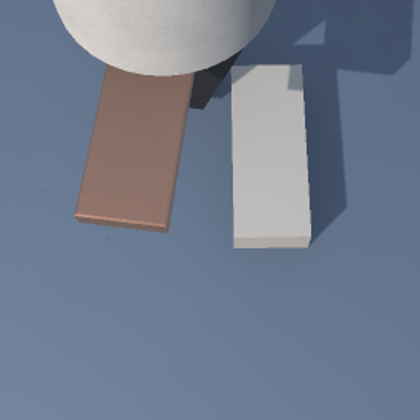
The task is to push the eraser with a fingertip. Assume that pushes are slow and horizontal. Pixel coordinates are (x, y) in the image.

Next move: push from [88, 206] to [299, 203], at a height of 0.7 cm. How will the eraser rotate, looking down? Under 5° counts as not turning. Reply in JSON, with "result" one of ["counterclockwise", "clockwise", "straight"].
{"result": "counterclockwise"}
